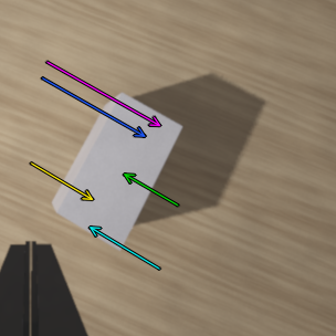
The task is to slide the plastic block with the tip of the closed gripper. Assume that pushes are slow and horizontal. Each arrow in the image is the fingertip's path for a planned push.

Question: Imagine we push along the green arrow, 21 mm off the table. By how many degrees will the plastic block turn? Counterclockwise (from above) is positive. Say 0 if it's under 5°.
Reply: 0

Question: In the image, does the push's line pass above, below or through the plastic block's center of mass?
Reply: Through it

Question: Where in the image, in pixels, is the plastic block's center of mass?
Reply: (111, 167)

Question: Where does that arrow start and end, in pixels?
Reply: From (177, 205) to (124, 174)
